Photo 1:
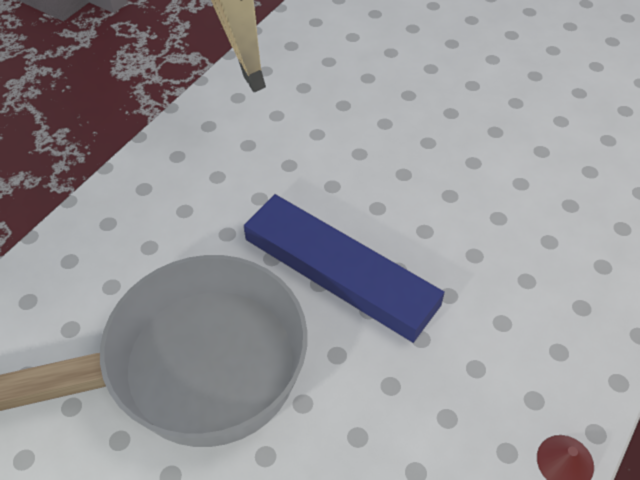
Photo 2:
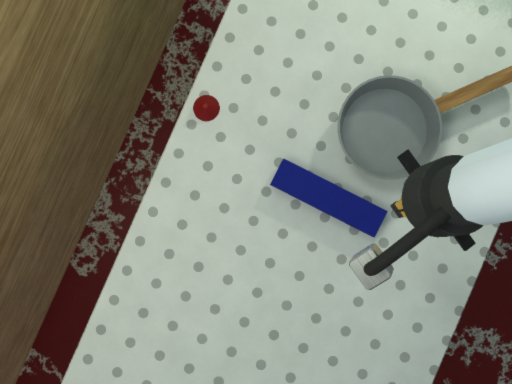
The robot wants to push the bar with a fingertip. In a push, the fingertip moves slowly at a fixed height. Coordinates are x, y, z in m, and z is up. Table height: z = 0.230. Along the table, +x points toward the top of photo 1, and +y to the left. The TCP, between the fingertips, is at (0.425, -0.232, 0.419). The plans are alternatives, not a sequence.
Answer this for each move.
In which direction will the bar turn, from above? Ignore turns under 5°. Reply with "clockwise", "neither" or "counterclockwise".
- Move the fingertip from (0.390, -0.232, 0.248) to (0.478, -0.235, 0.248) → clockwise
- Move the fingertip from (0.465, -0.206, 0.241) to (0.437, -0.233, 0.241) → neither
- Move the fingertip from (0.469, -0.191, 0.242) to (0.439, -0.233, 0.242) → neither
